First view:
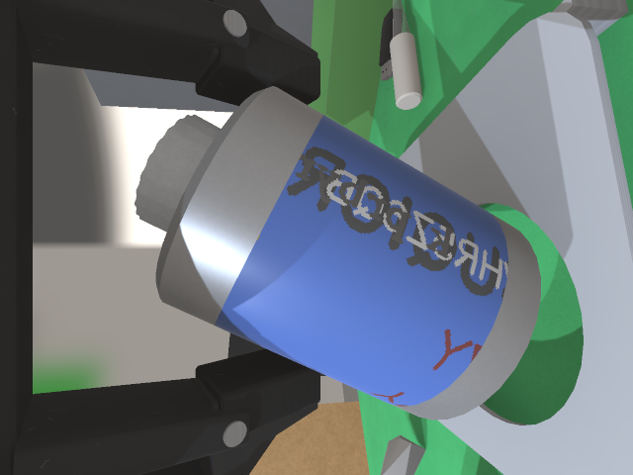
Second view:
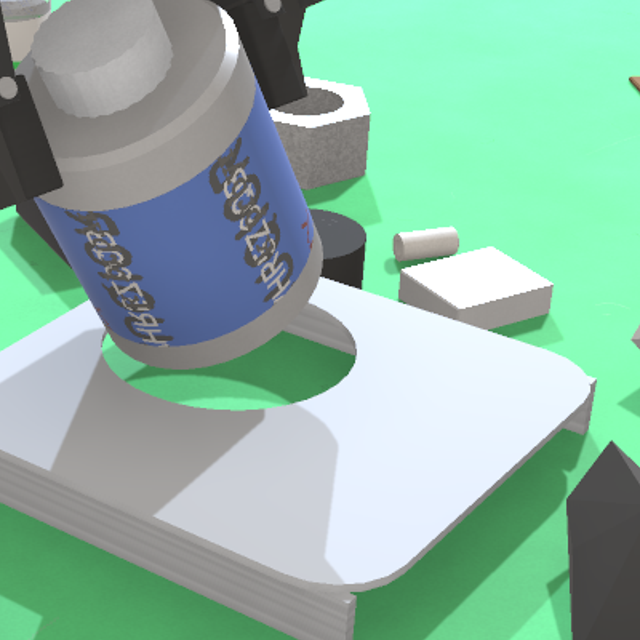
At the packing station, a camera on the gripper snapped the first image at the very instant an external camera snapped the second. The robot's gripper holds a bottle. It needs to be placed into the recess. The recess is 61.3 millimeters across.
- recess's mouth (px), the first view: (481, 305)
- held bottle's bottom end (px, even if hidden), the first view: (448, 312)
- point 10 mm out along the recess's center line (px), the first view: (449, 306)
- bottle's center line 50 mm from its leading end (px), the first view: (286, 228)
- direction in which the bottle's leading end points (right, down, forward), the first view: [0.88, 0.46, 0.15]
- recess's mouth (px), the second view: (228, 344)
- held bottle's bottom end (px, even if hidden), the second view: (213, 285)
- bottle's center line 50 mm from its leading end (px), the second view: (141, 134)
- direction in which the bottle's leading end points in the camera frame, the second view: [0.38, 0.61, 0.69]
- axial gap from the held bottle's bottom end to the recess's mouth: 14 mm
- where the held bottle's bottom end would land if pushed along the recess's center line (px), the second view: (211, 336)
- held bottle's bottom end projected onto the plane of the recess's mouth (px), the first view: (494, 310)
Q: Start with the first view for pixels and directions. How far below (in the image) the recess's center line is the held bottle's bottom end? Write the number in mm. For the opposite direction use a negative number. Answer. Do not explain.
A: 1
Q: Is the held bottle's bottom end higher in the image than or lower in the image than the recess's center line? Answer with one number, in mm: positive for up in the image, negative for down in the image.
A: -1
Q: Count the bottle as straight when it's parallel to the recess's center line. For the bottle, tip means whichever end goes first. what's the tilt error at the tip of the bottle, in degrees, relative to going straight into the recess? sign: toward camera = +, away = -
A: -9°
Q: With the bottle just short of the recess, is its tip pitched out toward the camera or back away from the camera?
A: Back away from the camera
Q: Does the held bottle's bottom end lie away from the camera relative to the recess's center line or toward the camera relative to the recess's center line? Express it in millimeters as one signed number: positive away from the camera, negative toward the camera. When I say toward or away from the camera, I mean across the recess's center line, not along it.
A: -6
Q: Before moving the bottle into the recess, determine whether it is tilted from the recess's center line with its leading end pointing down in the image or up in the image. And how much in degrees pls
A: down, 26°
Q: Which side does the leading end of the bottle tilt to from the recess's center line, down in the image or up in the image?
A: down
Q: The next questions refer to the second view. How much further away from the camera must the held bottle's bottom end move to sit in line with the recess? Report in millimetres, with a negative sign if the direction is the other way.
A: -4
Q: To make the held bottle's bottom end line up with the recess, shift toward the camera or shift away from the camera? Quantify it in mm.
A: toward, 4 mm
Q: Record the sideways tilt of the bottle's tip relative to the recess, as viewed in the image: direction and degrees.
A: Right, 20°
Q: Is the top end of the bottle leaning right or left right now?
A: Left
